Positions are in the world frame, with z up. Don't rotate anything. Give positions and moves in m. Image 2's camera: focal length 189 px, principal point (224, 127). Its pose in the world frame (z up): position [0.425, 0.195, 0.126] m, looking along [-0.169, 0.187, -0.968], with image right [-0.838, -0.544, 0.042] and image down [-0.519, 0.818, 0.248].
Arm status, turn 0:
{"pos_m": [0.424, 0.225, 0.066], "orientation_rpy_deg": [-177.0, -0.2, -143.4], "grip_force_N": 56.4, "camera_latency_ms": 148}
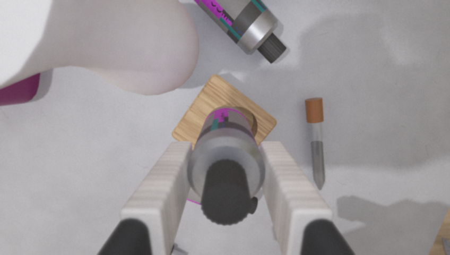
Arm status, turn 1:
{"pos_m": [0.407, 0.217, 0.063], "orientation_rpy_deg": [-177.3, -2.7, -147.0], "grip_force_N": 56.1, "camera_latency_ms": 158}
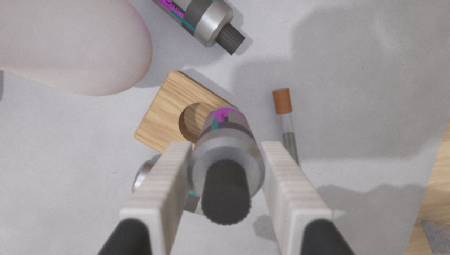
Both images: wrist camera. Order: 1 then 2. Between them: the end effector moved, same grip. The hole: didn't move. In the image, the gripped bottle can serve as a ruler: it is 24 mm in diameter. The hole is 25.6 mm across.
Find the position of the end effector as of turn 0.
[0.424, 0.225, 0.066]
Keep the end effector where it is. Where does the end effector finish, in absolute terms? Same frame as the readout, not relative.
[0.407, 0.217, 0.063]
